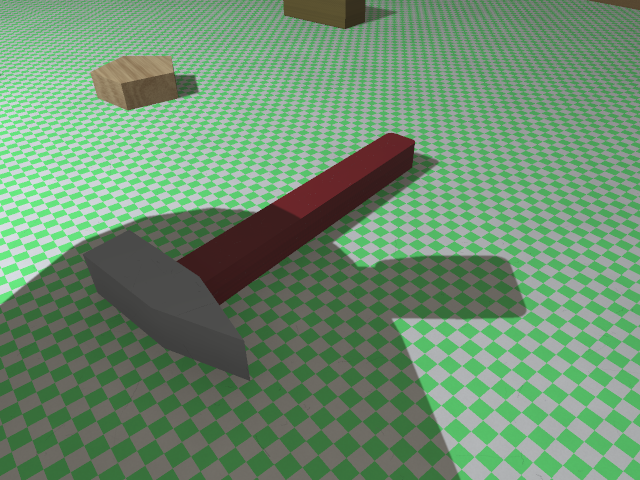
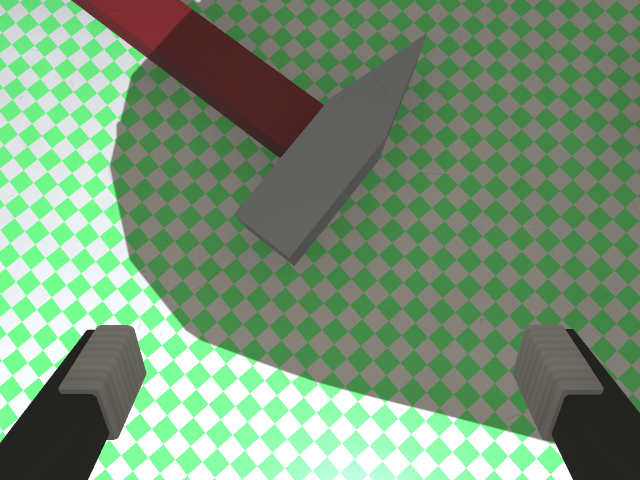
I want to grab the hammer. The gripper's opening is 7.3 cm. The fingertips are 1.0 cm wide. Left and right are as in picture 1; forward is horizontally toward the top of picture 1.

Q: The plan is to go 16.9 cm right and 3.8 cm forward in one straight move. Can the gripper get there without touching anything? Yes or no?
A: Yes
